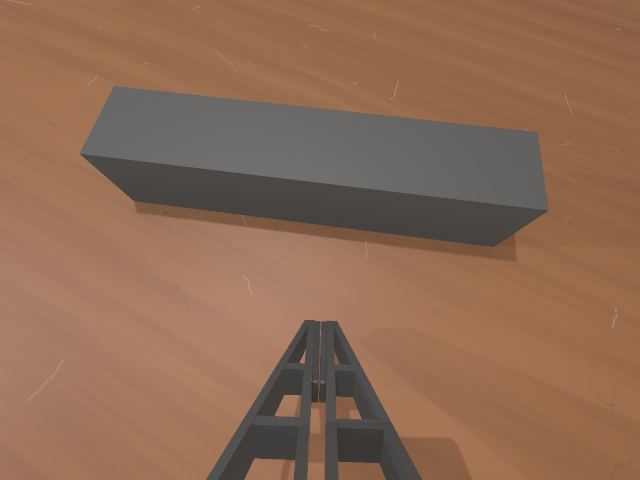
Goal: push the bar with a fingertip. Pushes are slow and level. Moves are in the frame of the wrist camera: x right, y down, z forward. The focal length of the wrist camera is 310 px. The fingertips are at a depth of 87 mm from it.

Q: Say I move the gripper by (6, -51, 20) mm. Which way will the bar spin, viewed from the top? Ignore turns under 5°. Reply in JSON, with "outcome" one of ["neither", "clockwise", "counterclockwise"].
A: {"outcome": "counterclockwise"}
